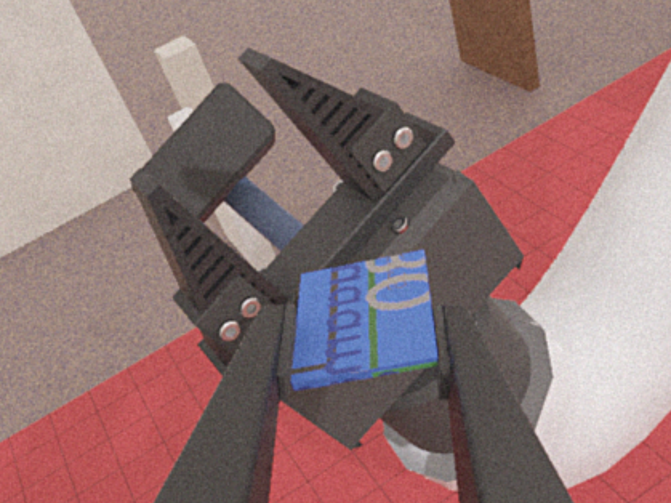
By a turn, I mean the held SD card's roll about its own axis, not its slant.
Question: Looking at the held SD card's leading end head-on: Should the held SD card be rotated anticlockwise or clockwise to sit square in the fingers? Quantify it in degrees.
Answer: anticlockwise, 13 degrees

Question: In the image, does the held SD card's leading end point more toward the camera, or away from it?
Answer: away
